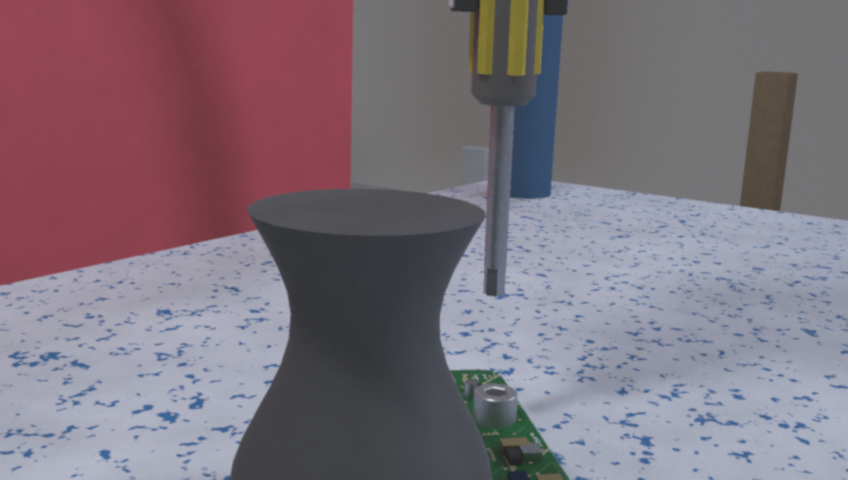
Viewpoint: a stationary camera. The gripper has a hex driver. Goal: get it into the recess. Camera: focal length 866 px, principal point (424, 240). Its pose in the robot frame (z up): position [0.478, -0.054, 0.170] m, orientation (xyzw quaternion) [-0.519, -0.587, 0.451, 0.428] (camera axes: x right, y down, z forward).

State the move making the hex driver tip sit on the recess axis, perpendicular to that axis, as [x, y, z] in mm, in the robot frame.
[1.5, 2.6, 0.0]
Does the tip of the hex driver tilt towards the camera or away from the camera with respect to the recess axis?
Away
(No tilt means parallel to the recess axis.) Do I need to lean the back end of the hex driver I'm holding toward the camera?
No.
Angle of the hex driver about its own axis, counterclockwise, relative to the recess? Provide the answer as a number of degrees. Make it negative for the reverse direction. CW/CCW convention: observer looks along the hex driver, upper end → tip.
0
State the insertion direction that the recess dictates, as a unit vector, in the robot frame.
[0.00, 0.00, -1.00]
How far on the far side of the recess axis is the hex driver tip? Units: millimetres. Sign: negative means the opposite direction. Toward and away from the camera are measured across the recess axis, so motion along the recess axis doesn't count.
1.5
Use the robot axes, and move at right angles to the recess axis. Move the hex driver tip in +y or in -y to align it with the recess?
+y
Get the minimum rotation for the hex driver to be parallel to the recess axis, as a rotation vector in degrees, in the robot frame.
[0, -3, 0]
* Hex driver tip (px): (493, 293)
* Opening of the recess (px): (495, 391)
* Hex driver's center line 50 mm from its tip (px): (500, 149)
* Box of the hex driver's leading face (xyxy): [484, 290, 502, 296]
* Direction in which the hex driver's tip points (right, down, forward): [-0.02, 0.96, 0.27]
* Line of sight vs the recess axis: 67°
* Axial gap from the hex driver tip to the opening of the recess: 35.0 mm
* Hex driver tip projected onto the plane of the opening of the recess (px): (488, 389)
